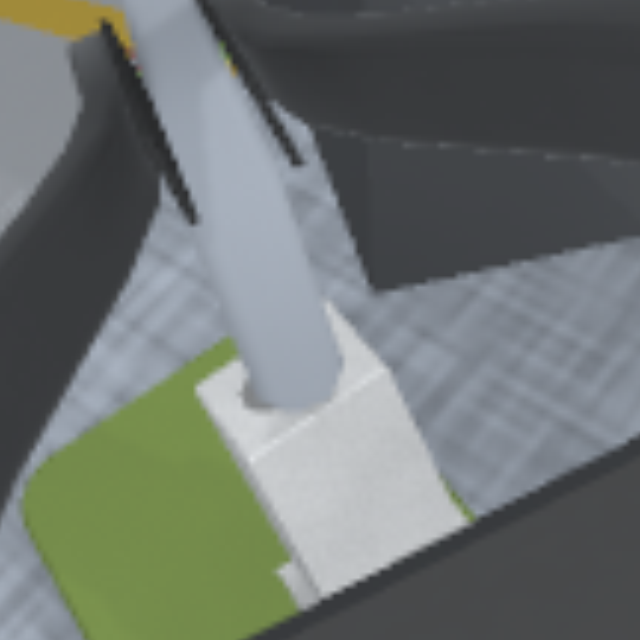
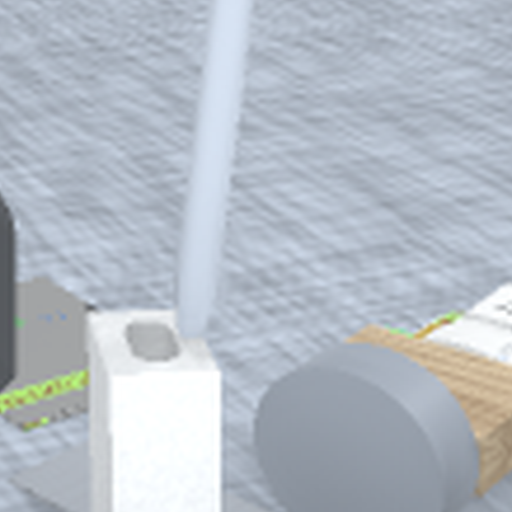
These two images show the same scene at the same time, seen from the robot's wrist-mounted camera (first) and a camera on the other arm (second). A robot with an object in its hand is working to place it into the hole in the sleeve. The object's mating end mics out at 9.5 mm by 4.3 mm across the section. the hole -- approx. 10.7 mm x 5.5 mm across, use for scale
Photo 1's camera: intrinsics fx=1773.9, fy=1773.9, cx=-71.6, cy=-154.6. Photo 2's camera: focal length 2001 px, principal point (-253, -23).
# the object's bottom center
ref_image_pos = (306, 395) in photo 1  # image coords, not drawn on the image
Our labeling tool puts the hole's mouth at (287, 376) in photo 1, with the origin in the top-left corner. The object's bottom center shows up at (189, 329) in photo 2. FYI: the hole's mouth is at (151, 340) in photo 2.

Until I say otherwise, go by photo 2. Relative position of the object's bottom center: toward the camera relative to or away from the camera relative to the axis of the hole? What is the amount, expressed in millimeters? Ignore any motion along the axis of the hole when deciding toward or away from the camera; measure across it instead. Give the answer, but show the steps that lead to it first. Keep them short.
Photo 2: bottom at (189, 329), hole at (151, 340)
Photo 1: bottom at (306, 395), hole at (287, 376)
Let g be the gap along the axis, d the offset away from photo 2's camera, and s the offset to the right in photo 2
s ≈ 4.2 mm
In photo 2 it looks 1.4 mm out along the axis: 0.9 g + 0.43 d = 1.4
In photo 1 it looks 0.8 mm across the axis (right is positive): 1.0 d - 0.03 s = 0.8
Solving: g = 1.1 mm, d = 0.9 mm
Final answer: Away, 0.9 mm
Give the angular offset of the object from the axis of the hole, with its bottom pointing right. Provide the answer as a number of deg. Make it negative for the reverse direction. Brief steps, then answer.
Bottom at (189, 329)
30 mm back along its center line: (222, 74)
If it were straight, that would be at (186, 77)
The difference has a component of 36.1 px right
At about 9.34 px/mm, that's 36.1 / 9.34 = 3.9 mm
Its top leans asin(3.9 / 30) = 7° that way, so its bottom points left
Final answer: -7
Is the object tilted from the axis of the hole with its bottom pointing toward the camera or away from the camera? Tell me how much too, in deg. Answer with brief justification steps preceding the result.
If it were straight, the object would be seen about 65° from end-on
It's seen about 70° from end-on
Its top leans 70 - 65 = 5° away from the camera, so its bottom points toward the camera
Final answer: Toward, 5°
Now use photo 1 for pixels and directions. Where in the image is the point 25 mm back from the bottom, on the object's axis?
(252, 252)
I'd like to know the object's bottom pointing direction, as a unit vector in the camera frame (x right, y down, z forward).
[0.33, 0.72, 0.61]
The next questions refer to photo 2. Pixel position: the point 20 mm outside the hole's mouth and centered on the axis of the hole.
(149, 175)
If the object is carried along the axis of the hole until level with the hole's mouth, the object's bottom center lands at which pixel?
(189, 338)
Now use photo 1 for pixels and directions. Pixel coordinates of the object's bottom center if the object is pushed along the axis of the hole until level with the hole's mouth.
(309, 402)
